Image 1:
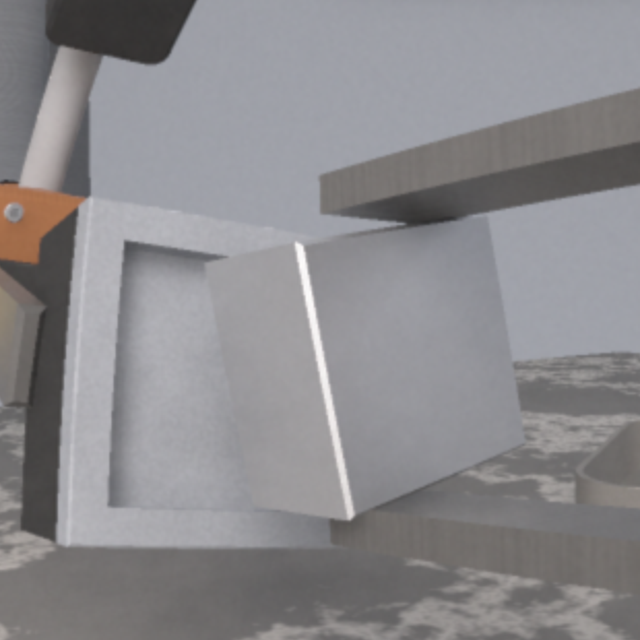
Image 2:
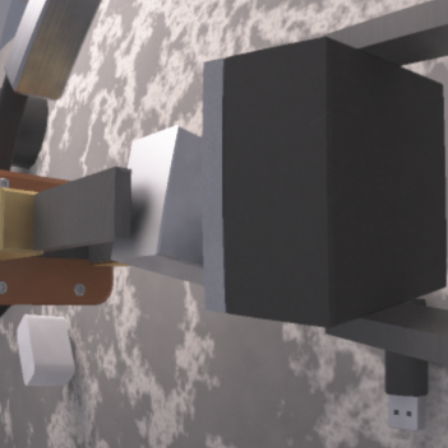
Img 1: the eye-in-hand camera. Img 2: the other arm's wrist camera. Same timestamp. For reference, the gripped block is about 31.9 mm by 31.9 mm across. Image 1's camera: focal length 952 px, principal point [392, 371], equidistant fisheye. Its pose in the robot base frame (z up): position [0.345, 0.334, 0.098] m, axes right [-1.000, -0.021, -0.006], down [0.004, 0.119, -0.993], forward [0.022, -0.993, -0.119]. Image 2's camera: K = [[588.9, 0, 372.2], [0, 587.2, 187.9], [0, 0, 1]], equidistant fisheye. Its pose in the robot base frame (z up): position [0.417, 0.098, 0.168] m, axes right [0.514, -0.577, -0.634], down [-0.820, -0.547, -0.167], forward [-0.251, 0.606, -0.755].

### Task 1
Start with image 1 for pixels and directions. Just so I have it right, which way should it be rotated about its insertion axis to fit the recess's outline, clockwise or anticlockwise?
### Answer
Clockwise
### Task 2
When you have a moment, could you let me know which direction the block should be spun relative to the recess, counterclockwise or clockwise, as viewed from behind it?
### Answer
Clockwise
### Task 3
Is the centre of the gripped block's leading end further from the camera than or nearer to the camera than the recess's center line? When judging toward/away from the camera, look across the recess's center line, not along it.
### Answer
Further
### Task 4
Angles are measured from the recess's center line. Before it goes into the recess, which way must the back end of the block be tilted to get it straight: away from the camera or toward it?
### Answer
The back end must be tilted 7° toward the camera.
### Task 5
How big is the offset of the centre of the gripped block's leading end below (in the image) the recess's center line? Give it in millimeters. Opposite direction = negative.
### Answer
-1.3
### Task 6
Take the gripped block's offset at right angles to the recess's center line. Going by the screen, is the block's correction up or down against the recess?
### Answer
The correction is down on the screen.
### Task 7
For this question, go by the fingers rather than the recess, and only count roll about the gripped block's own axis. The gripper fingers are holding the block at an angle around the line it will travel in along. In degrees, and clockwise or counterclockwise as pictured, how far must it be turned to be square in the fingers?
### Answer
11 degrees, clockwise
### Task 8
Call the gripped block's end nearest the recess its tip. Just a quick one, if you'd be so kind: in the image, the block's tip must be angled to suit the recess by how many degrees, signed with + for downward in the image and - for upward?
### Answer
+4°
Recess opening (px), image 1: [235, 383]
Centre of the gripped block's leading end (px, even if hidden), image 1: [322, 360]
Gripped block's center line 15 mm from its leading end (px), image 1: [395, 356]
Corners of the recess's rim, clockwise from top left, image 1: [124, 239], [347, 276], [339, 512], [107, 507]
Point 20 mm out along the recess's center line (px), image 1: [299, 373]
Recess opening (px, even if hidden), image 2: [279, 186]
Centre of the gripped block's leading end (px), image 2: [217, 207]
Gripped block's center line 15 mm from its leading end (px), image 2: [180, 214]
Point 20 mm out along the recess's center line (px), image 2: [218, 188]
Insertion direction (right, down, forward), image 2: [0.87, -0.02, -0.50]
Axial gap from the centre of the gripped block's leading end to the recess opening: 17.9 mm
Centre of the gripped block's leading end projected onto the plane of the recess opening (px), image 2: [272, 207]
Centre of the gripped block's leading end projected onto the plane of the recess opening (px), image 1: [263, 370]
